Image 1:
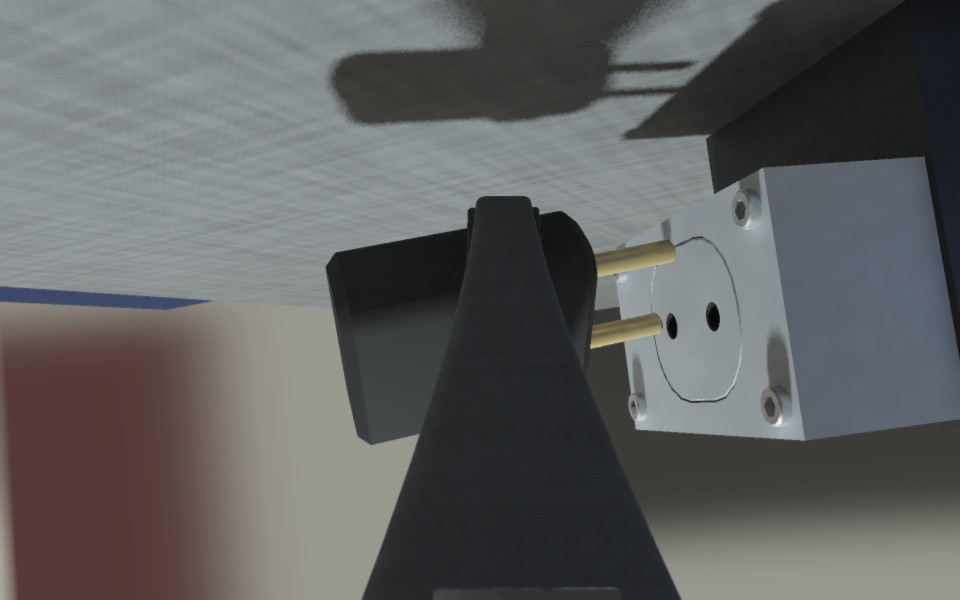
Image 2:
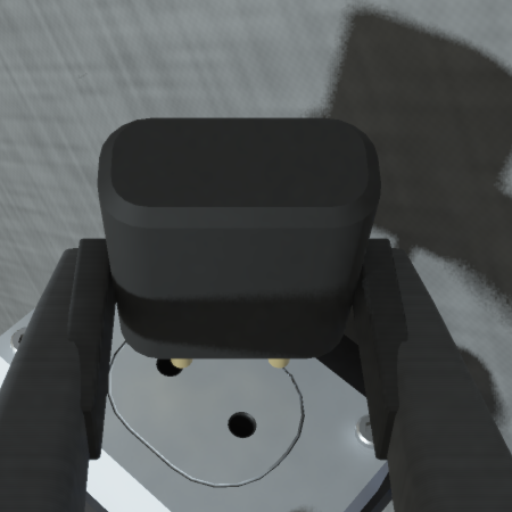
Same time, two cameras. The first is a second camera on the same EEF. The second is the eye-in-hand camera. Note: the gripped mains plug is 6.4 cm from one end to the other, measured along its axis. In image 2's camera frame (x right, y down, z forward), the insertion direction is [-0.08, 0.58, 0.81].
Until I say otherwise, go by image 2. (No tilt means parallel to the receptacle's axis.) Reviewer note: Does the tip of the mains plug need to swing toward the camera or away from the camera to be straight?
The tip needs to swing 5° toward the camera.

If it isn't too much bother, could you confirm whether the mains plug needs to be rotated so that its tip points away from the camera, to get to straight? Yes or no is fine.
No

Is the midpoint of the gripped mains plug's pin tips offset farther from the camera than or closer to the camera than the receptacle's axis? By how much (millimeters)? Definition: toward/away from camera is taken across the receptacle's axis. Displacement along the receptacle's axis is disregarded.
Farther, 6.3 mm

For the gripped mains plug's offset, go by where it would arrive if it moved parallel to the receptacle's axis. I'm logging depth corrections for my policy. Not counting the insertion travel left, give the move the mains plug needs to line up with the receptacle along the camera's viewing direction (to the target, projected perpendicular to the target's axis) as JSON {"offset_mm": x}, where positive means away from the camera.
{"offset_mm": -6.3}

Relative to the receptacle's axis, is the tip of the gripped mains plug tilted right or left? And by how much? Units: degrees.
Right, 4°

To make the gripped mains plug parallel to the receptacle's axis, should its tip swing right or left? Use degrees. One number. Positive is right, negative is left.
-4

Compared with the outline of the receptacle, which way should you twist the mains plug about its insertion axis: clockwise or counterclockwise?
Twist it clockwise.

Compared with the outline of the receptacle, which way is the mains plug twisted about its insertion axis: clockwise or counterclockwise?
It's twisted counterclockwise.
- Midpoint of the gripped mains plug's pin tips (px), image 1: [665, 287]
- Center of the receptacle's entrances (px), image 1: [691, 321]
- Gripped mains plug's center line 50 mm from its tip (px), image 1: [418, 339]
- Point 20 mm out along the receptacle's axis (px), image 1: [594, 332]
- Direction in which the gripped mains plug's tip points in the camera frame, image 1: [0.96, -0.19, 0.20]
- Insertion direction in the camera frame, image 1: [0.98, -0.09, 0.20]
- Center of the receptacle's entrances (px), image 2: [205, 394]
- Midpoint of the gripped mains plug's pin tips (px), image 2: [230, 359]
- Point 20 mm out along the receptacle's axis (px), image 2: [213, 342]
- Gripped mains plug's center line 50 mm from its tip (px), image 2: [236, 218]
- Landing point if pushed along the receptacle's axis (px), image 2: [228, 369]
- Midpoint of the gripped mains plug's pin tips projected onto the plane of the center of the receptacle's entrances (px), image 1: [685, 285]

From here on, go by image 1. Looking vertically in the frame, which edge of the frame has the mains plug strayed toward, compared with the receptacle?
The top edge

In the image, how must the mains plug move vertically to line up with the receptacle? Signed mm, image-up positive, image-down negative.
-7.2 mm
